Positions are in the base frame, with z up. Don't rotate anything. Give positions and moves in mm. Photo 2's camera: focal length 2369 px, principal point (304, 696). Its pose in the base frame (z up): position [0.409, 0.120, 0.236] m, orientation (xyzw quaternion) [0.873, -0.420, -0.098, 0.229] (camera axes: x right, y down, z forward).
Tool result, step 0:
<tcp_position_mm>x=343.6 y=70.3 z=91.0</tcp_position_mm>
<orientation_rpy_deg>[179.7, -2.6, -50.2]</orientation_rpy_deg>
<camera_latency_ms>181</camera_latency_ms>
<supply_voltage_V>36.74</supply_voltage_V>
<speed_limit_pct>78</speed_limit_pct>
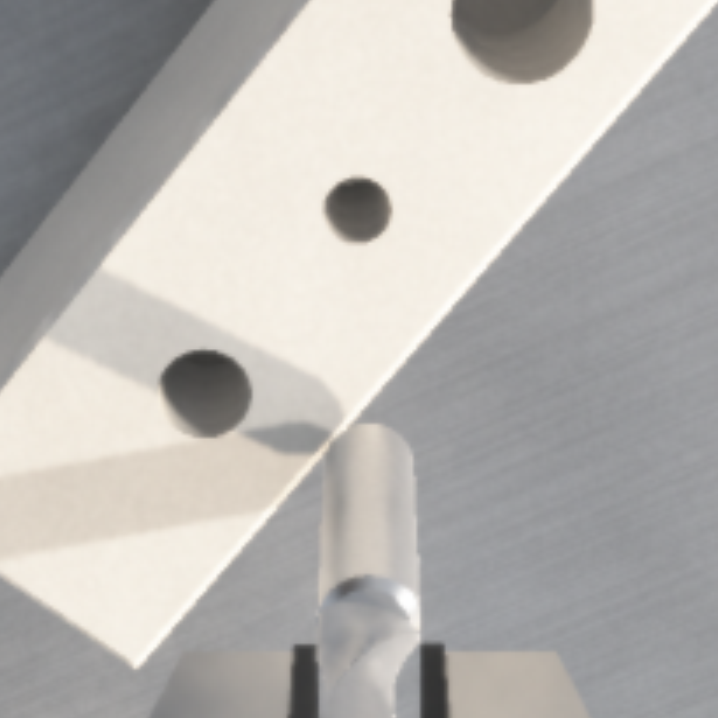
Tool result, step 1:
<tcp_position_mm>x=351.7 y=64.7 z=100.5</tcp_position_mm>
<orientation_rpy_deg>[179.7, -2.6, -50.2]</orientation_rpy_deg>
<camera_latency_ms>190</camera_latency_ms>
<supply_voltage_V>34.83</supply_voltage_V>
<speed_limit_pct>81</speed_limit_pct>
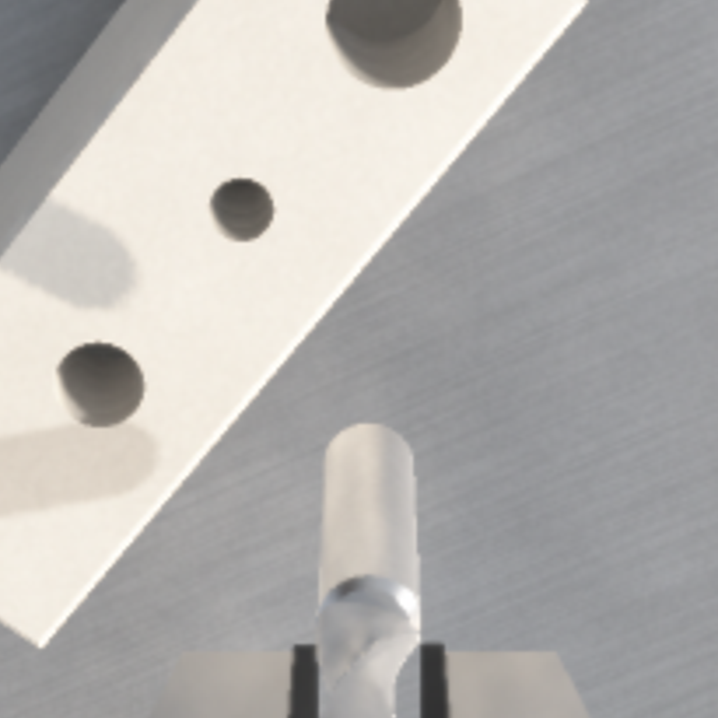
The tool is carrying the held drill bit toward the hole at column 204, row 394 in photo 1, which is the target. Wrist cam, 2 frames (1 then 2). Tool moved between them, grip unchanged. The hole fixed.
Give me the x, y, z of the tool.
x=351.7 y=64.7 z=100.5
